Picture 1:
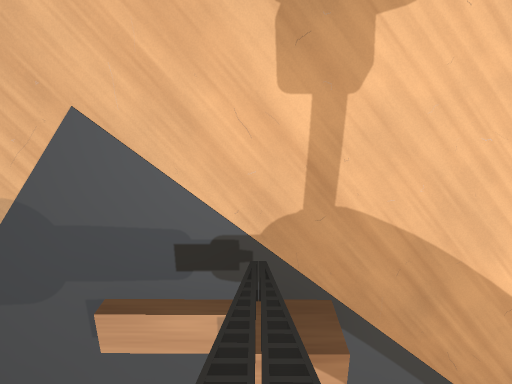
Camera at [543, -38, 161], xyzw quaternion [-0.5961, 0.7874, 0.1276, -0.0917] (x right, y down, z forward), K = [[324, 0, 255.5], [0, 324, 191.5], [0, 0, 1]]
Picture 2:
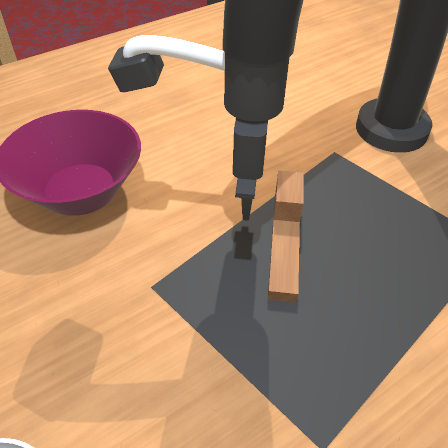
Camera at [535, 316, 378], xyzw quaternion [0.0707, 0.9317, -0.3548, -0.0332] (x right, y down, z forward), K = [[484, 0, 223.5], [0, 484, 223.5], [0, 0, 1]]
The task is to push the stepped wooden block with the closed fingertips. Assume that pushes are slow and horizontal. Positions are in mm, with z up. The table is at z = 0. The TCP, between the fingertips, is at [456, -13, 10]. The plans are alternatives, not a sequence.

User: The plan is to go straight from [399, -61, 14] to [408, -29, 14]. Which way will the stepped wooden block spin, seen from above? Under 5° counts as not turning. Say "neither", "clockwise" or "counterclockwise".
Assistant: neither

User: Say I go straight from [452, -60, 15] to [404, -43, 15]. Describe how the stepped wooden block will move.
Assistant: It slides, and turns clockwise by about 15° (seen from above).

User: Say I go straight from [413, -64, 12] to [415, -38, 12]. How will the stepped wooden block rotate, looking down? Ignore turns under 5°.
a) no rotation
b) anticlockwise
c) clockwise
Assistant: a

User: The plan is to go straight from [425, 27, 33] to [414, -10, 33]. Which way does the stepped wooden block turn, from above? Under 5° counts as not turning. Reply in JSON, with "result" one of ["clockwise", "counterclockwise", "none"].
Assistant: {"result": "none"}

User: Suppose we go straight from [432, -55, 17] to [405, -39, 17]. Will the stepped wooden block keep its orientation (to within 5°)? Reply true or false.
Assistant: false

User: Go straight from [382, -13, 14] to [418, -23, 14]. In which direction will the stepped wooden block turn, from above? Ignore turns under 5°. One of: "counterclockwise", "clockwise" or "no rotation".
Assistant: counterclockwise

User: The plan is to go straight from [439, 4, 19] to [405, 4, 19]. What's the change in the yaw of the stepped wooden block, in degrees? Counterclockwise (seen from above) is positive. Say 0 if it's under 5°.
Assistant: 0

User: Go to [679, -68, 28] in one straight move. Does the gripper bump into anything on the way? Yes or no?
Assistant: Yes

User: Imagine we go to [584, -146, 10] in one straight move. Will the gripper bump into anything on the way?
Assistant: Yes.

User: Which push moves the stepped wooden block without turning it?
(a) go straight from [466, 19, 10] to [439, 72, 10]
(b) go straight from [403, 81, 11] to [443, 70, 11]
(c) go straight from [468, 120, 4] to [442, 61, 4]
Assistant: (c)

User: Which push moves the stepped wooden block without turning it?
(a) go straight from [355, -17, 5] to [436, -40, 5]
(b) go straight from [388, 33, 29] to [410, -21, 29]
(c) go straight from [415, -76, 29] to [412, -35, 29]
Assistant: (c)
